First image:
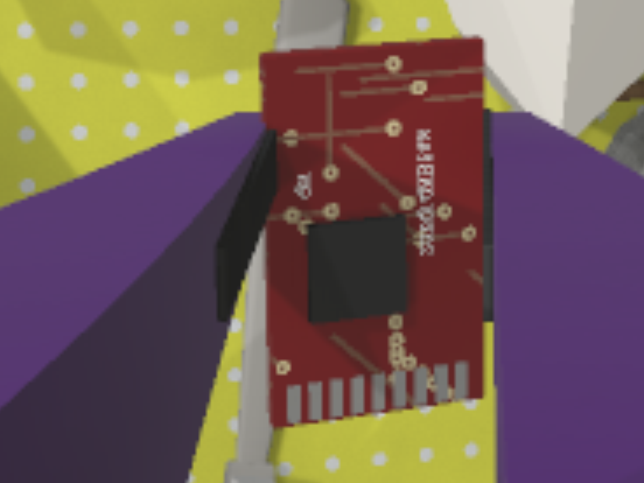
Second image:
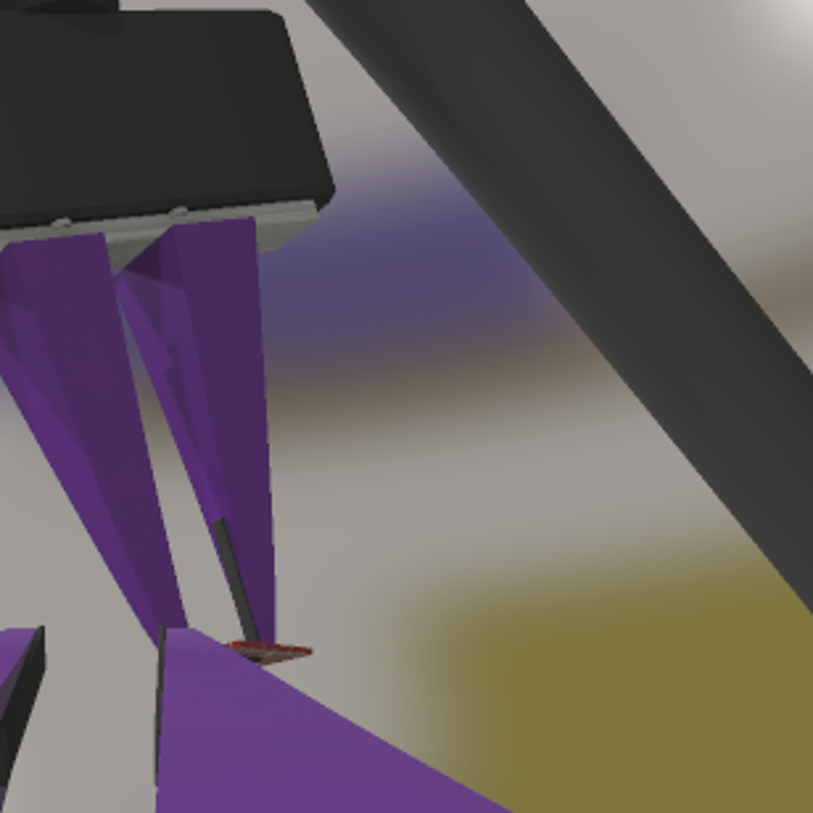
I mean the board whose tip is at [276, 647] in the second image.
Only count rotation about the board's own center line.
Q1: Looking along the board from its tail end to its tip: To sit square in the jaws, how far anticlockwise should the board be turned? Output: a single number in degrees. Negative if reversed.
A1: -20
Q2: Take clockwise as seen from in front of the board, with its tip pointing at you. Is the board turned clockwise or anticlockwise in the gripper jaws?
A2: clockwise
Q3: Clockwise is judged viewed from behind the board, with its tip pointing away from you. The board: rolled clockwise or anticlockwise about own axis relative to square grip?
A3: anticlockwise
